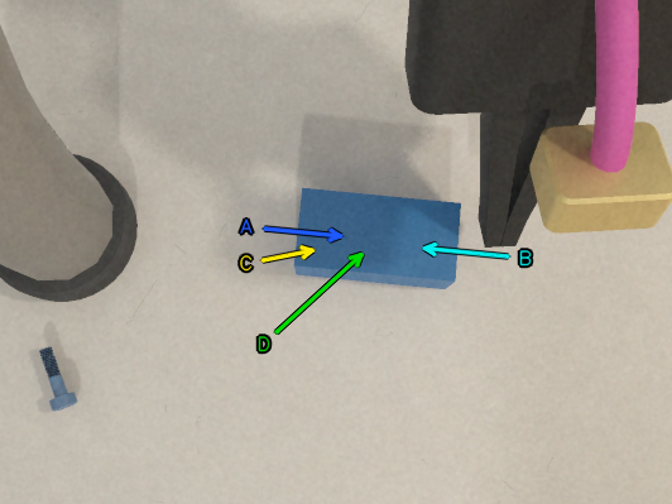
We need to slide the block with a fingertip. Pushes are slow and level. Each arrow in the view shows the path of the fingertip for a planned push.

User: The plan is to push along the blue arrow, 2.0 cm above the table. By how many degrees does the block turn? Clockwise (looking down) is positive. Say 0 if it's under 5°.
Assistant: 0
